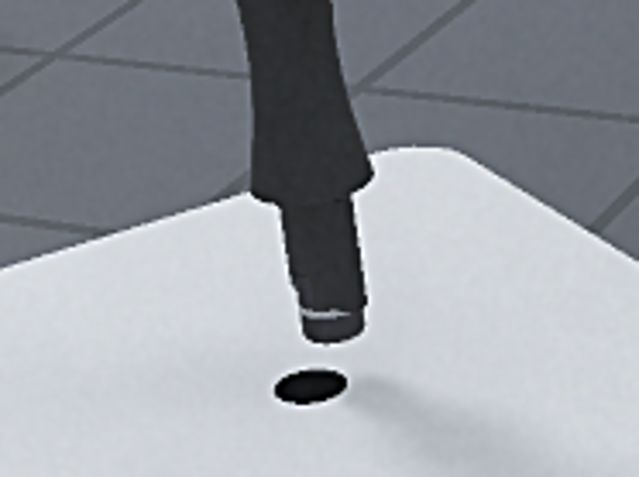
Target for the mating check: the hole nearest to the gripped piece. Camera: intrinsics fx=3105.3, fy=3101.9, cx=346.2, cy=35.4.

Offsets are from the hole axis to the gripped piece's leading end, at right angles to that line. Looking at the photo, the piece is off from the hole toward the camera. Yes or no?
No
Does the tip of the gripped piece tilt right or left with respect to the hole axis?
right
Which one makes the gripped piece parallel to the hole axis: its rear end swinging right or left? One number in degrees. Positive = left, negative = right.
-2
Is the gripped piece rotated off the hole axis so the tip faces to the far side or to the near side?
near side
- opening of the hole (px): (310, 386)
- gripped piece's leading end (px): (334, 330)
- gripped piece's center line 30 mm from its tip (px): (296, 82)
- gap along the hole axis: 6 mm
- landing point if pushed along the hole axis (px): (339, 375)
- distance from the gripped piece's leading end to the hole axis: 4 mm
